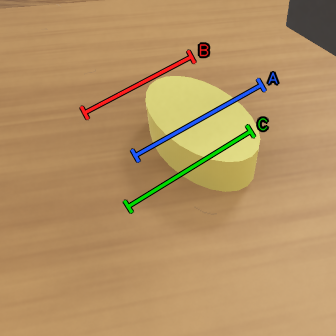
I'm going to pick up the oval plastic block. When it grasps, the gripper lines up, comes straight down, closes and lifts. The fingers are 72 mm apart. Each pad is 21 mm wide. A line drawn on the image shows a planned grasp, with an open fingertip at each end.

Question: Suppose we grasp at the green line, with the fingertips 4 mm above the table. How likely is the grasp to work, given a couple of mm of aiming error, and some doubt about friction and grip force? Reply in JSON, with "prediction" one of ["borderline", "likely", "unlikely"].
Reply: {"prediction": "likely"}
